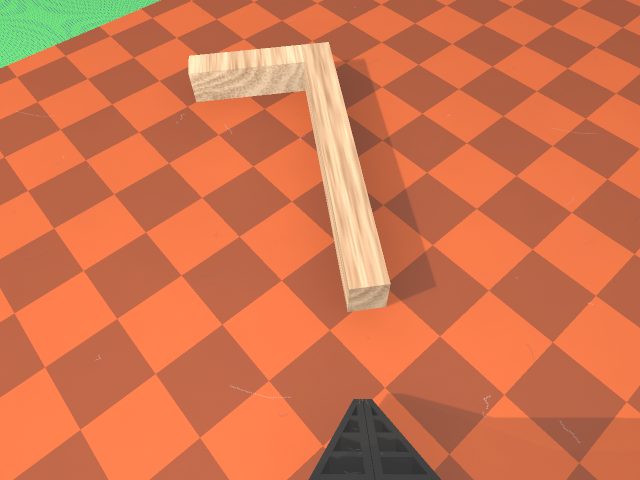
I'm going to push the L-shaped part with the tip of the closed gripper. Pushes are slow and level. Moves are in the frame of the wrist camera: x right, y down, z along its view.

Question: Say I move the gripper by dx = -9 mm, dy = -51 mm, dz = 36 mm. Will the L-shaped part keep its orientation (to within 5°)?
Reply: Yes.

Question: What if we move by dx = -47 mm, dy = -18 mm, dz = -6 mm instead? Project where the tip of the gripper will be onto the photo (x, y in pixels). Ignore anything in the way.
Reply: [230, 364]

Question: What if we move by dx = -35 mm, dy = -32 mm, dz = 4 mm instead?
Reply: [268, 319]

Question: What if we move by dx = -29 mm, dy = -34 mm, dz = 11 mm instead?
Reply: [284, 311]

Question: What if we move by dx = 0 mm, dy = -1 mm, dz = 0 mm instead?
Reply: [362, 405]
